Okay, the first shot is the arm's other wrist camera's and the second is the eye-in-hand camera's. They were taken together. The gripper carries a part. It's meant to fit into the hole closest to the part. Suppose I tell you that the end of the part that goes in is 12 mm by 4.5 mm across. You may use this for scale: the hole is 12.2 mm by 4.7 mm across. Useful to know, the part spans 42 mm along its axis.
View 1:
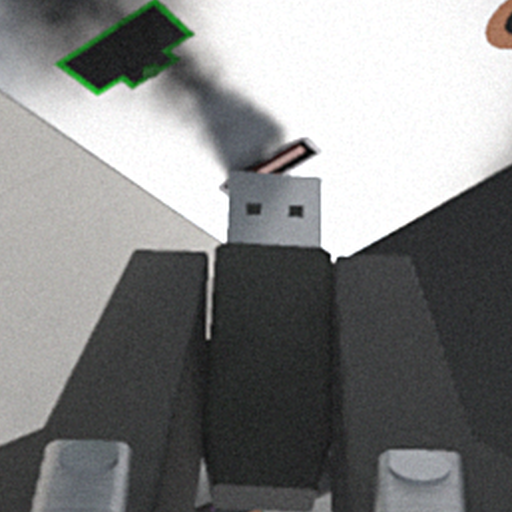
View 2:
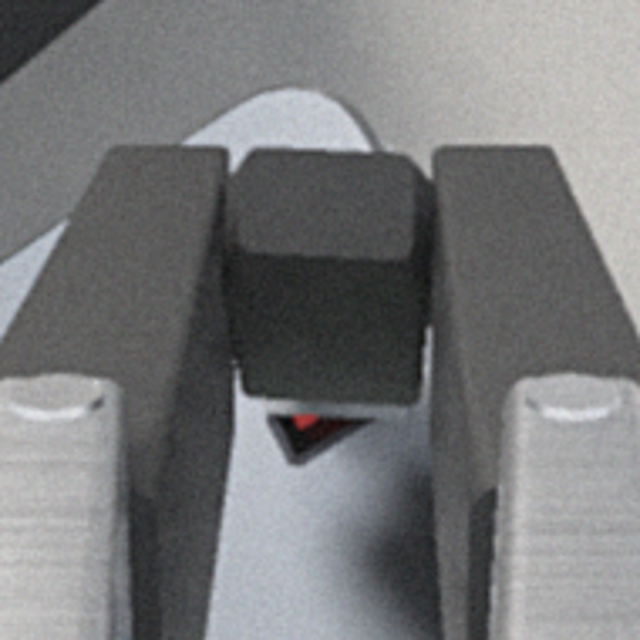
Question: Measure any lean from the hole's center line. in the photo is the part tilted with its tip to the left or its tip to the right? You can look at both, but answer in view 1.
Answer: right
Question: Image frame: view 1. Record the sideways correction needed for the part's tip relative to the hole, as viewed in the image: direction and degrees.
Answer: Left, 19.5°
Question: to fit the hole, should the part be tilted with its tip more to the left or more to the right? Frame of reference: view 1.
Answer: left
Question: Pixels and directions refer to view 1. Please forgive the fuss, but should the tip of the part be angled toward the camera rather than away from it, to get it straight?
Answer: Yes
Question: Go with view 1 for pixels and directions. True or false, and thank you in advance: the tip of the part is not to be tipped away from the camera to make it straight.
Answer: True
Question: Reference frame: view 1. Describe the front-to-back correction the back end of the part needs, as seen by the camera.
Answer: Leaning away from the camera
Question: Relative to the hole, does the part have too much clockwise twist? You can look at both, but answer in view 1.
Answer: Yes.
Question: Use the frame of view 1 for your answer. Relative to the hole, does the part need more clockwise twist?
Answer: No.
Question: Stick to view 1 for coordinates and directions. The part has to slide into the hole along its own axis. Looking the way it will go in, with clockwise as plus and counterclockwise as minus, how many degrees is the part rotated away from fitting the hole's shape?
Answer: +31.1°
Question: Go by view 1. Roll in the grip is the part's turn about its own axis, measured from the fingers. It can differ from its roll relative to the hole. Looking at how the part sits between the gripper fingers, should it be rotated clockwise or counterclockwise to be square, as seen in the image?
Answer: Counterclockwise
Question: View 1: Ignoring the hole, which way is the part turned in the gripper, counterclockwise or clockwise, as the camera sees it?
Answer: It's turned clockwise in the gripper.
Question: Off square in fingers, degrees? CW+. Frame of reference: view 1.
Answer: +3.1°
